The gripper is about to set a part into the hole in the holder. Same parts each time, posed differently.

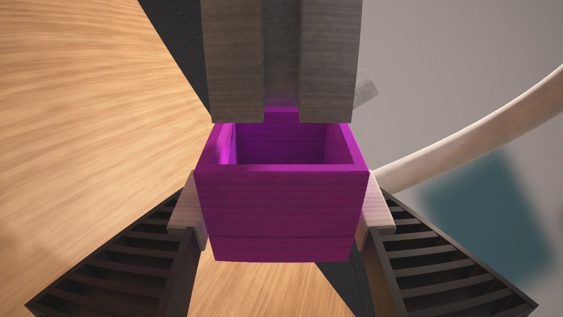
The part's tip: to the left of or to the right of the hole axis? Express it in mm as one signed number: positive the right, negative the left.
0.0
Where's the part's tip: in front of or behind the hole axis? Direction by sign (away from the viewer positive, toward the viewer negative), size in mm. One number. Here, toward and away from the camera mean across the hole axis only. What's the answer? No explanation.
0.0
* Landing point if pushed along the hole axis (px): (281, 129)

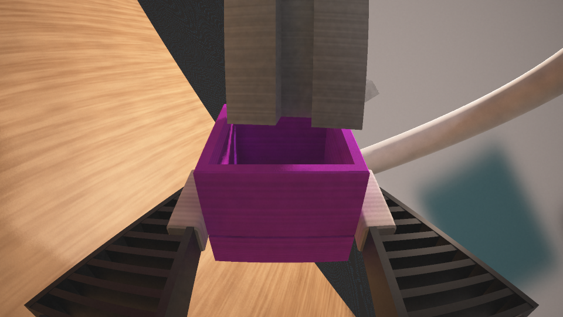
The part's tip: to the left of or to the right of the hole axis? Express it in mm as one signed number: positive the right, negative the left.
4.7
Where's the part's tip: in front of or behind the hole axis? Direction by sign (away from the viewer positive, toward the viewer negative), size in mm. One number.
0.8
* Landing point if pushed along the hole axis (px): (298, 128)

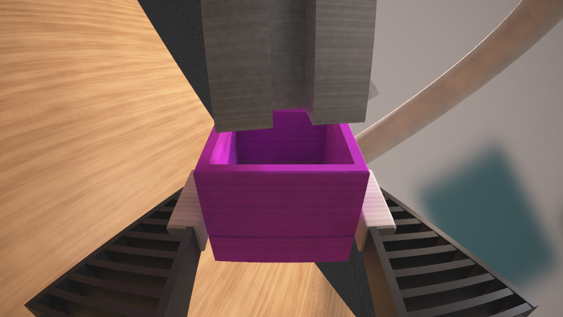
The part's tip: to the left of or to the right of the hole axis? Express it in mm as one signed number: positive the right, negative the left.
0.3
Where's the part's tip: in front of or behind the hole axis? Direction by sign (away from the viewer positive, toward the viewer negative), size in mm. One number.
-5.0
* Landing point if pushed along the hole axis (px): (282, 138)
